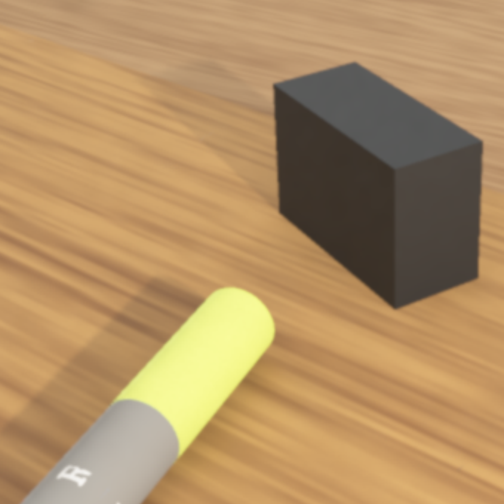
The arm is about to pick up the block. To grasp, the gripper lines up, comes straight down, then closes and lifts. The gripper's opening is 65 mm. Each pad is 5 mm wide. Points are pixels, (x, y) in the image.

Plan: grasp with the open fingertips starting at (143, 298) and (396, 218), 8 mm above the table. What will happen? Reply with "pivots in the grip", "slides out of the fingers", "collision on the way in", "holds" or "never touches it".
collision on the way in
